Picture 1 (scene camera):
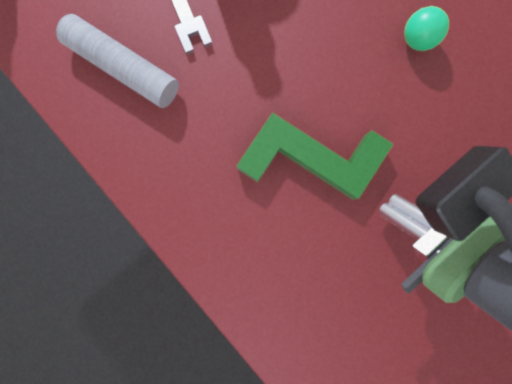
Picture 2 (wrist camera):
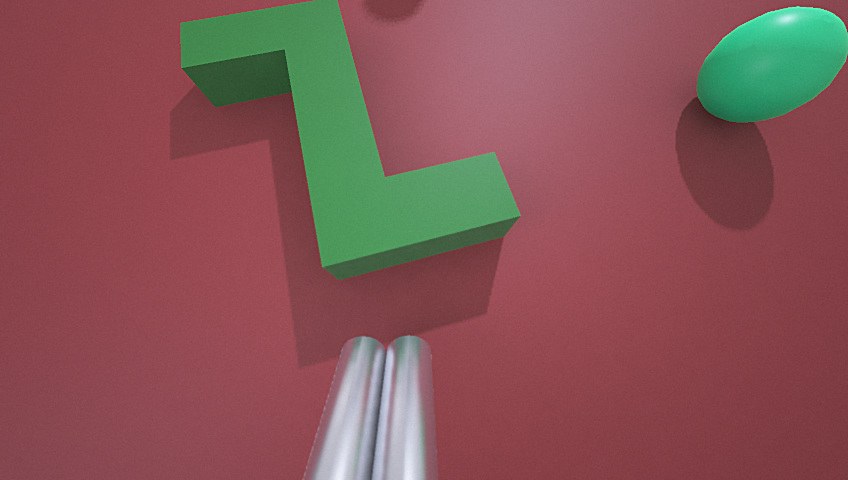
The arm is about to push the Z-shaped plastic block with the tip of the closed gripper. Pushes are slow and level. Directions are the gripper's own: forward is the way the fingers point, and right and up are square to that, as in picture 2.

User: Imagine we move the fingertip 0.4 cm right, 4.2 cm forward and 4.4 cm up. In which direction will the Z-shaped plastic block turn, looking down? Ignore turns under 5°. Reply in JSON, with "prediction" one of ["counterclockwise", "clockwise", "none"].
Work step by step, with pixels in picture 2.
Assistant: The push goes from (387, 353) to (402, 183).
In picture 2, it goes mostly up.
The center of mass is at (337, 126). Projected to the push's height, it's at (335, 120).
The push's line passes right of the center of mass.
Pushing up, right of the center of mass, turns it counterclockwise.
Answer: {"prediction": "counterclockwise"}

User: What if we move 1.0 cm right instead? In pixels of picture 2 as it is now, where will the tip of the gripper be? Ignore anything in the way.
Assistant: (417, 353)
